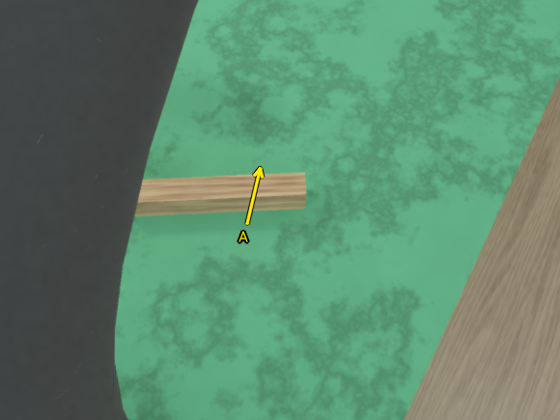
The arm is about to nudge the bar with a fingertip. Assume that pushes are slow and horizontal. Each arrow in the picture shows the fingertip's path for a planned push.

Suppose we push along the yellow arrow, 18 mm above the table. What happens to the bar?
It slides, and turns counterclockwise by about 30° (seen from above).
